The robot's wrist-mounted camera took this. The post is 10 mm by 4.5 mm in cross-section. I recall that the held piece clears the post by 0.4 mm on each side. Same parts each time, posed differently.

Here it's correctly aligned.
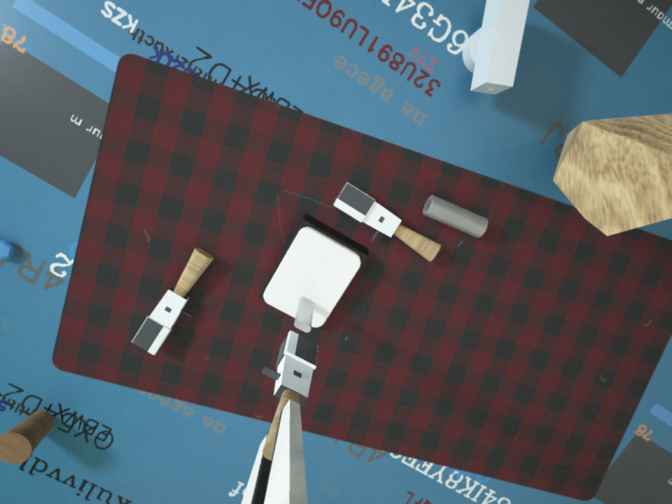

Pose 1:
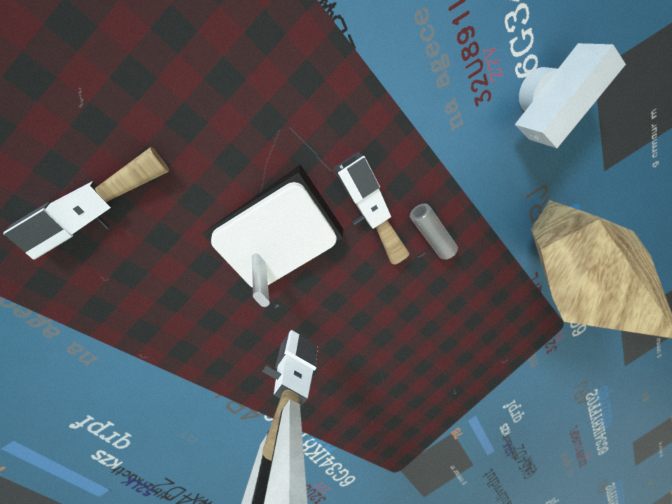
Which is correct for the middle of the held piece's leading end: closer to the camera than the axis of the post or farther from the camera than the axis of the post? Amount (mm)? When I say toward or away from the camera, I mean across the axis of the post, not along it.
Farther, 28 mm

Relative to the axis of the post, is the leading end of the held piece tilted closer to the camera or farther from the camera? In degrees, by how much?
Farther, 16°

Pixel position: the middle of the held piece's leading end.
(299, 345)

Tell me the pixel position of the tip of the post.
(261, 299)

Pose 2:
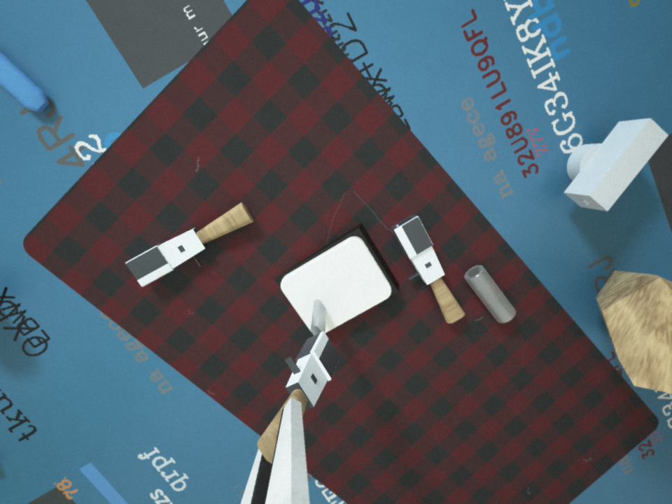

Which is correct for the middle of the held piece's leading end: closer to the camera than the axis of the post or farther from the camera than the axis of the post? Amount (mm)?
Farther, 3 mm

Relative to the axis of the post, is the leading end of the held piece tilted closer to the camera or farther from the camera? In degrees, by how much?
Farther, 1°

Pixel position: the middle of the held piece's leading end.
(323, 348)

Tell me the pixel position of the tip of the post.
(317, 333)
